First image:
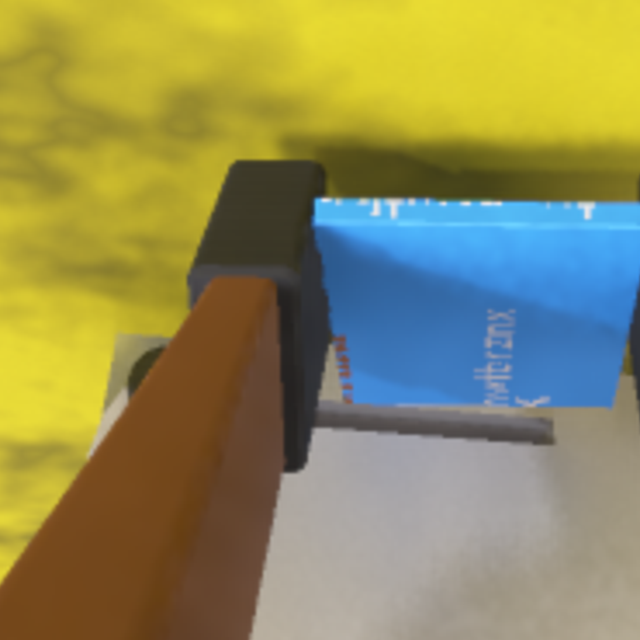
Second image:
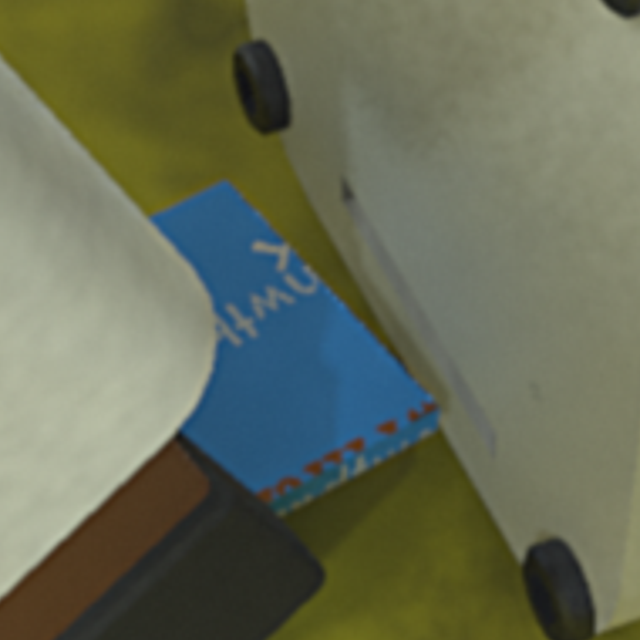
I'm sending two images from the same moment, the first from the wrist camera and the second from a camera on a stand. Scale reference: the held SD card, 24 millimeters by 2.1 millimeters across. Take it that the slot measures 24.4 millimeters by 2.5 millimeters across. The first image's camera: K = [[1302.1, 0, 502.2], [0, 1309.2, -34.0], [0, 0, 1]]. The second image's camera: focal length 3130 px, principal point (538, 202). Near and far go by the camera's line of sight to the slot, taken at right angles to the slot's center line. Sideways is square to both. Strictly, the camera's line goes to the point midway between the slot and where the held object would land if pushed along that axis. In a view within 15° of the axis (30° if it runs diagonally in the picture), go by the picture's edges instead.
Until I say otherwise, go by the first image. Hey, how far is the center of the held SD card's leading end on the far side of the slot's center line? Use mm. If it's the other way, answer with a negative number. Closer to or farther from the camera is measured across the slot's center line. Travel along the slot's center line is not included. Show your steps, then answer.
The first image: leading end at (478, 395), slot at (425, 422)
The second image: leading end at (331, 300), slot at (416, 312)
Let g be the gap along the axis, d the offset away from the first image's camera, and s the offset to the right in the first image
s ≈ 3.1 mm
In the first image it looks 4.2 mm out along the axis: 0.41 g + 0.91 d - 0.03 s = 4.2
In the second image it looks 5.1 mm out along the axis: 0.96 g + 0.28 d + 0.06 s = 5.1
Solving: g = 4.3 mm, d = 2.8 mm
Answer: 2.8

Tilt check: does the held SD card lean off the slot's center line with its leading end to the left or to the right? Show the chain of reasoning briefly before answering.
Leading end at (478, 395)
30 mm back along its center line: (481, 226)
If it were straight, that would be at (571, 229)
The difference has a component of 80.2 px to the left
At about 13.8 px/mm, that's 80.2 / 13.8 = 5.8 mm
Its tail end leans asin(5.8 / 30) = 11° that way, so its leading end points to the right
Answer: Right

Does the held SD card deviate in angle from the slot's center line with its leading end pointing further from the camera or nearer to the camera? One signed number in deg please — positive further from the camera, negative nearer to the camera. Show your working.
Leading end at (478, 395)
30 mm back along its center line: (481, 226)
If it were straight, that would be at (571, 229)
The difference has a component of 35.9 px nearer to the camera
At about 11.64 px/mm, that's 35.9 / 11.64 = 3.1 mm
Its tail end leans asin(3.1 / 30) = 6° that way, so its leading end points further from the camera
Answer: 6

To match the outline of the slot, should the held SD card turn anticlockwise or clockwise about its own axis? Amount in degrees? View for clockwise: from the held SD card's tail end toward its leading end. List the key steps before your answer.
Across its leading end, its midline runs from (345, 393) to (611, 397)
Matched to the slot, that would run from (345, 396) to (611, 394)
So it's rolled about 1° clockwise
Answer: Anticlockwise, 1 degree

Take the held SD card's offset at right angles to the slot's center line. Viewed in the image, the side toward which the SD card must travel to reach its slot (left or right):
Left
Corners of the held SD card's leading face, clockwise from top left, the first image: (346, 382), (611, 386), (612, 408), (344, 404)
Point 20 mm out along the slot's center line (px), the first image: (474, 324)
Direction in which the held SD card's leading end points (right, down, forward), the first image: [-0.02, 0.65, 0.76]
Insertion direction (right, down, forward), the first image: [-0.24, 0.64, 0.73]
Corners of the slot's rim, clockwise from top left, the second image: (342, 175), (496, 433), (494, 459), (342, 201)
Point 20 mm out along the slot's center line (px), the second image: (125, 403)
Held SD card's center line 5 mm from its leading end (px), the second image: (268, 332)
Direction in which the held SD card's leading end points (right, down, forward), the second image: [0.78, -0.41, 0.47]
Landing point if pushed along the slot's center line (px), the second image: (390, 281)
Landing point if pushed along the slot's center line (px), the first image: (468, 414)
